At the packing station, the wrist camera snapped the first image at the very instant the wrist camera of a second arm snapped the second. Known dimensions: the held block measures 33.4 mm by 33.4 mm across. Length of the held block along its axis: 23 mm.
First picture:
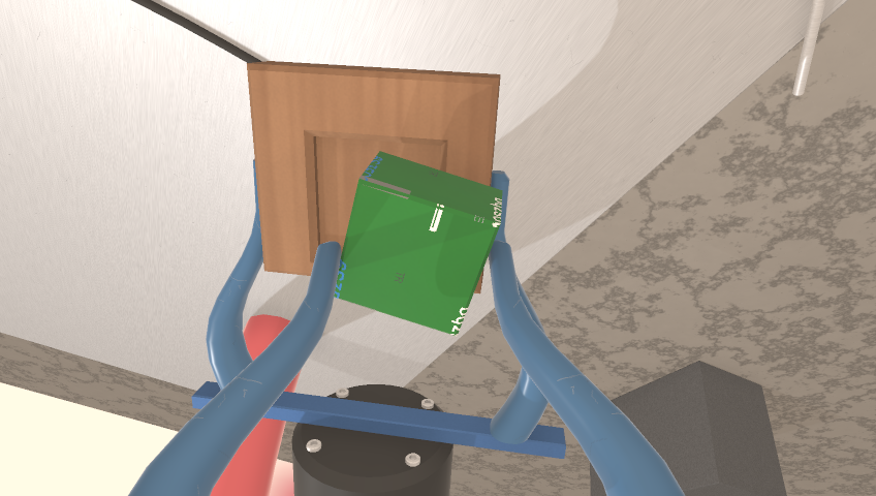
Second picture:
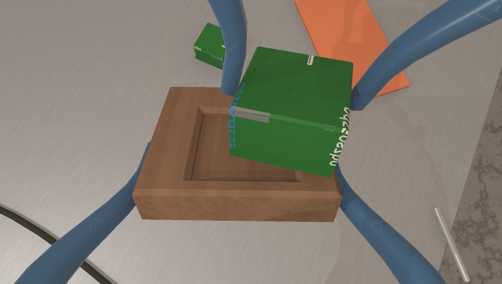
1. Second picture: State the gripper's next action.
Swing the held block's back end 5° away from the camera, pivoting on its leading end. Roll it 14° counterclockwise, as seen from its back end. Move the held block 16 mm left and 1 mm away from the camera. Then slide it straight in.
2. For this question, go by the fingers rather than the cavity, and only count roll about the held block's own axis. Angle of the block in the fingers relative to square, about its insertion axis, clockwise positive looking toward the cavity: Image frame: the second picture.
+16°
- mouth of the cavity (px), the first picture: (374, 205)
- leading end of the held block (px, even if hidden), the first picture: (424, 224)
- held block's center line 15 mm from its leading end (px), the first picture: (415, 249)
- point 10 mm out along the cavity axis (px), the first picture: (365, 216)
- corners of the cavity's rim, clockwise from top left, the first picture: (310, 137), (440, 147), (434, 269), (316, 257)
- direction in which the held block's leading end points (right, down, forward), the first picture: [0.13, -0.46, 0.88]
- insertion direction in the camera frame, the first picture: [0.14, -0.37, 0.92]
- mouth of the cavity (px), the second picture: (244, 139)
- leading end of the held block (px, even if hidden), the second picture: (287, 131)
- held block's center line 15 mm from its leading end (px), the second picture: (293, 100)
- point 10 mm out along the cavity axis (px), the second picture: (244, 119)
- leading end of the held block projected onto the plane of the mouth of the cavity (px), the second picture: (286, 144)
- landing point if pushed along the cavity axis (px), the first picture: (428, 217)
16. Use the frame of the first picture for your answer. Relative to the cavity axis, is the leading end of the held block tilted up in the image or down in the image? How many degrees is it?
5° up
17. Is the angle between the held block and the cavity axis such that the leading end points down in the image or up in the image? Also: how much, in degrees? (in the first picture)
5° up
